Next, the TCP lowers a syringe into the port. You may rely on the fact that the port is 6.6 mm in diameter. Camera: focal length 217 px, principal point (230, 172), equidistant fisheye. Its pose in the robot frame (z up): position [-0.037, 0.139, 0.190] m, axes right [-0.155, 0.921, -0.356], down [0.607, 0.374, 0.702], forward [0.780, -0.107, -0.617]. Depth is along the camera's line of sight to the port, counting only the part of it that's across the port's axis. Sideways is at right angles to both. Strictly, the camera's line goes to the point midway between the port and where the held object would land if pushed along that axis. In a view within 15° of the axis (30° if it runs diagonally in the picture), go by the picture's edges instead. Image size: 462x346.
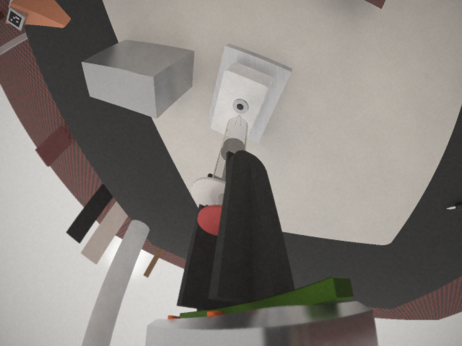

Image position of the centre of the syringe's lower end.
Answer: (239, 116)
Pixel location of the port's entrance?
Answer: (240, 106)
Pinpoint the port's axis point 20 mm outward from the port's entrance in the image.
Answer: (232, 118)
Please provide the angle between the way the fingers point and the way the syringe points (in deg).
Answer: 10.7
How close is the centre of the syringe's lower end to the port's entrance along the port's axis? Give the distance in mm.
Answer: 11.9 mm
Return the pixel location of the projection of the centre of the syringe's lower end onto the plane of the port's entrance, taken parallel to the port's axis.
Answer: (243, 109)
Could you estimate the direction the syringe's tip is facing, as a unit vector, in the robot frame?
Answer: [0.22, -0.22, -0.95]
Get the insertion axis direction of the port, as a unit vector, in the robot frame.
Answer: [0.00, 0.00, -1.00]
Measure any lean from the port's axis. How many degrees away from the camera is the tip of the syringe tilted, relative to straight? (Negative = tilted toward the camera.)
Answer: 15.9°
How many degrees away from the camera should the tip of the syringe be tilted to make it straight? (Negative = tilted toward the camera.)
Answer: -15.9°
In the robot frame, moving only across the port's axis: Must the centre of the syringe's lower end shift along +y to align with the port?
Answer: No
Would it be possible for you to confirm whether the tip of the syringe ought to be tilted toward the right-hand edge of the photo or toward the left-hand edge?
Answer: It ought to be tilted toward the right-hand edge.
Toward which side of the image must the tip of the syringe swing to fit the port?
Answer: Right
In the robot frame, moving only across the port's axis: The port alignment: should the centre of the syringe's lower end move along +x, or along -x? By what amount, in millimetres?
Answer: 1.5 mm -x
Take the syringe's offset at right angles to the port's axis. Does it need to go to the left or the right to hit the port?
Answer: left
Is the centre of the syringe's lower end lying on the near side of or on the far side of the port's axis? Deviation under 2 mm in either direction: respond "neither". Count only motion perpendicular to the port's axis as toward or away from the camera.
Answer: neither
